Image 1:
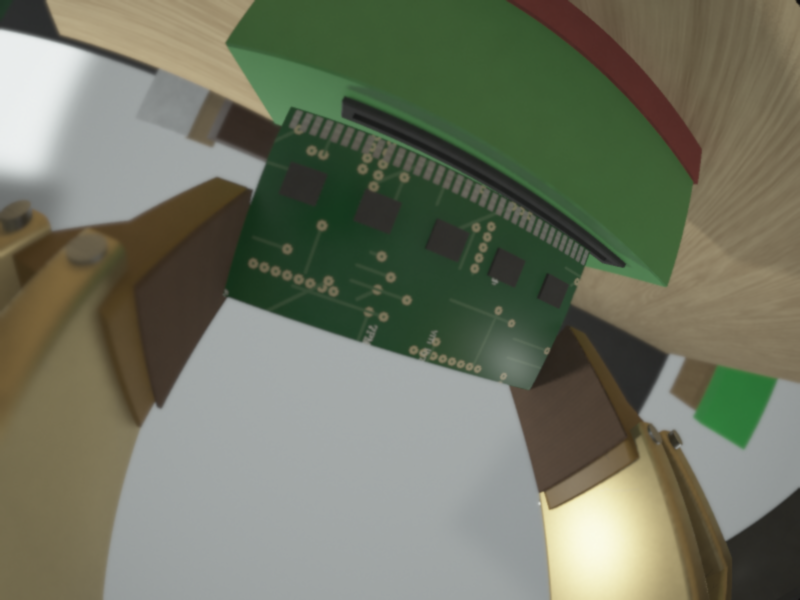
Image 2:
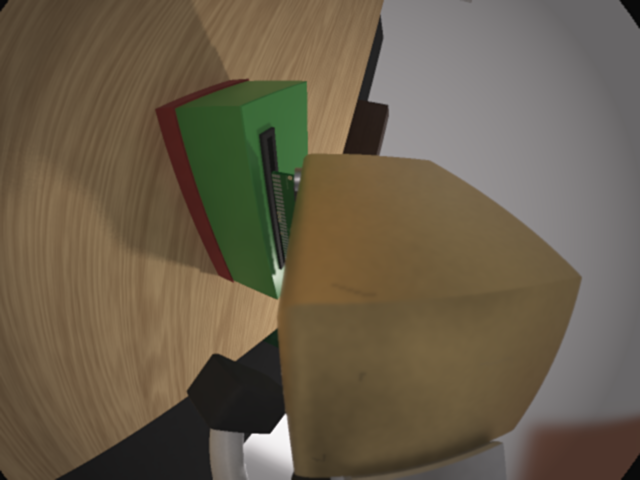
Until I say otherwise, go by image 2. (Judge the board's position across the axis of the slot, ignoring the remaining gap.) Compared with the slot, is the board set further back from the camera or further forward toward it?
Further back
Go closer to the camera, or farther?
Closer.
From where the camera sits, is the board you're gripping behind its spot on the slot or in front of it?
Behind
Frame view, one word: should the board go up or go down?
up
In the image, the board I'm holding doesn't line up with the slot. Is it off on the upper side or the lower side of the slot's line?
lower
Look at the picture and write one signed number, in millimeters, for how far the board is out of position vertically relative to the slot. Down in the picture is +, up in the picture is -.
+11 mm
